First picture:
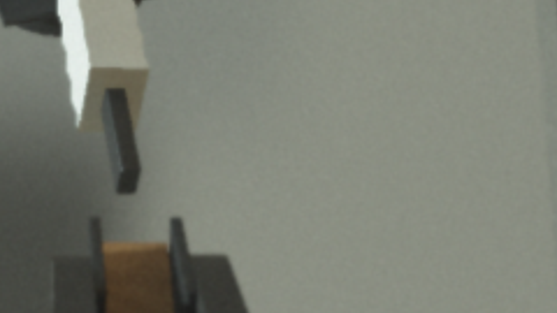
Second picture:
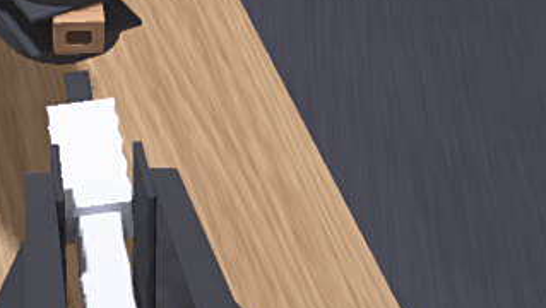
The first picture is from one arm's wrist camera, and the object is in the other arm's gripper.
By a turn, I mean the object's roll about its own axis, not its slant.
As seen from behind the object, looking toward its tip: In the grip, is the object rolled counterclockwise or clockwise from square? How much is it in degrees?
counterclockwise, 6°

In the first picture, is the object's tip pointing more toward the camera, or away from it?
toward
